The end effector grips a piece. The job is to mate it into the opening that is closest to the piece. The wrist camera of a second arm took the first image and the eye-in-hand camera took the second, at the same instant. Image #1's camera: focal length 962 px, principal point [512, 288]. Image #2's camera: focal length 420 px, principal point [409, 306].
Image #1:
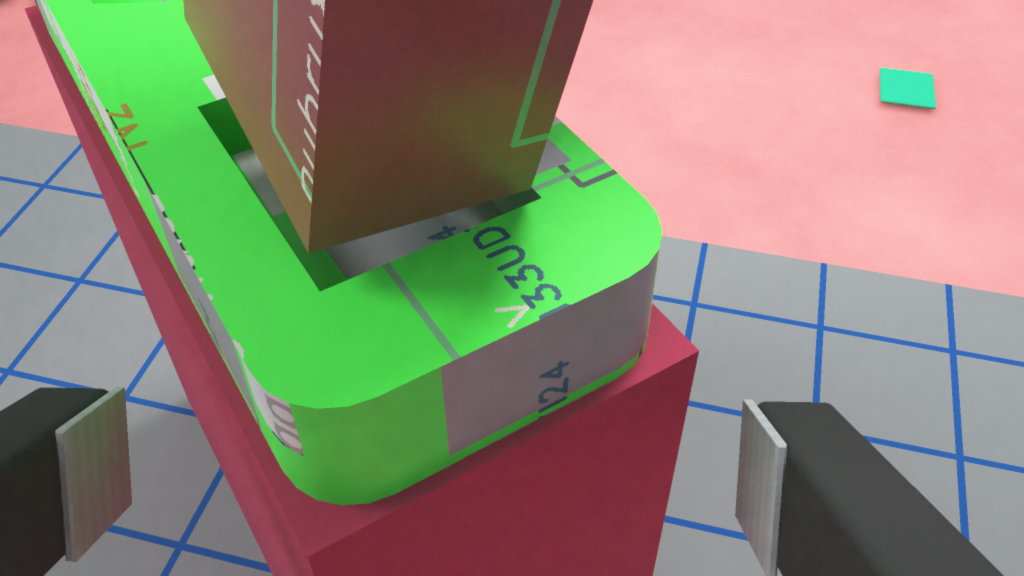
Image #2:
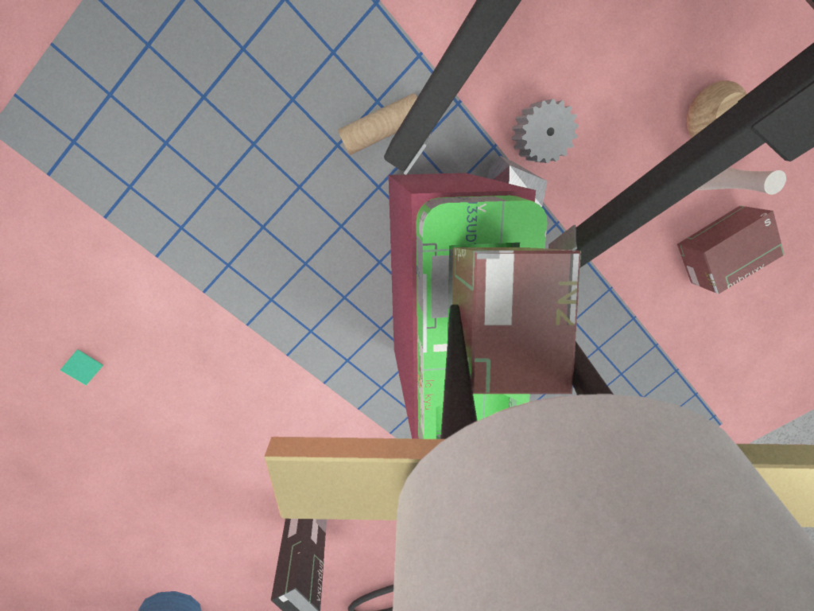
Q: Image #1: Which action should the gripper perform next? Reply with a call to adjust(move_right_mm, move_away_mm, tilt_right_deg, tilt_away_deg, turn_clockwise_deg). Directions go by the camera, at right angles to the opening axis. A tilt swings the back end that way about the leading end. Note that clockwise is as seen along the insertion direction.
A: adjust(0.0, 0.0, -11, 9, -2)
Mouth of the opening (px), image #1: [360, 149]
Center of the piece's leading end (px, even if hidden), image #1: [353, 106]
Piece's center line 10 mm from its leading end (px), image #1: [359, 45]
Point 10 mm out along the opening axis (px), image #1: [350, 86]
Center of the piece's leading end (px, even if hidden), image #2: [487, 297]
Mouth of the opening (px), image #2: [482, 291]
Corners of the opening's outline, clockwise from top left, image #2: [449, 245], [520, 242], [512, 333], [447, 338]
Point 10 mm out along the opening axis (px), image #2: [489, 299]
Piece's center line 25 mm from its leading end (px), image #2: [499, 306]
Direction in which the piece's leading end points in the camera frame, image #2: [0.00, -0.15, 0.99]
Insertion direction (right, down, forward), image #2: [-0.13, -0.35, 0.93]
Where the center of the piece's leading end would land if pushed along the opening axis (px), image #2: [482, 291]
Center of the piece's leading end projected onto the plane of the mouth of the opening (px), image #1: [360, 149]
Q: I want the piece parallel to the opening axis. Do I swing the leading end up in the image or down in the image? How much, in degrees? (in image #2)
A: 12° up
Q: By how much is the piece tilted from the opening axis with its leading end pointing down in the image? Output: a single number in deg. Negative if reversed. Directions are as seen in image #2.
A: 12
